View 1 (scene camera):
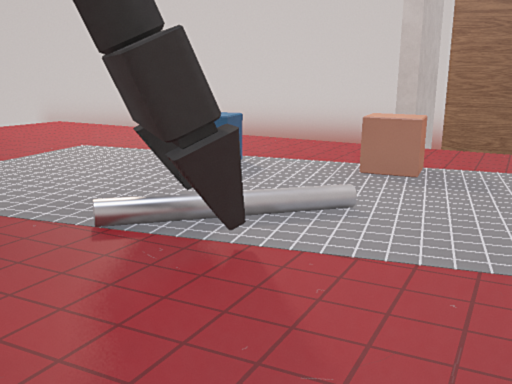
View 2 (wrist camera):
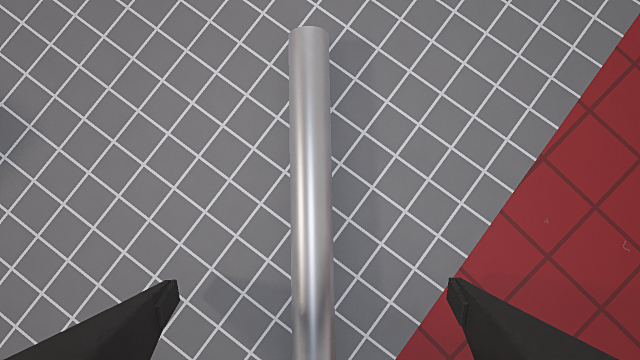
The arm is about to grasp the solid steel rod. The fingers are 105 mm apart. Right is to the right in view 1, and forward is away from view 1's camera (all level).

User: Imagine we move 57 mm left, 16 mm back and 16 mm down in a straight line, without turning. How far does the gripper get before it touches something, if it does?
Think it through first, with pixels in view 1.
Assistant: Path of the gripper's tip: (211, 204) to (118, 232)
Height above the table: 9 mm to -6 mm
After 30 mm, a finger hits the table at (177, 246).
Answer: About 30 mm
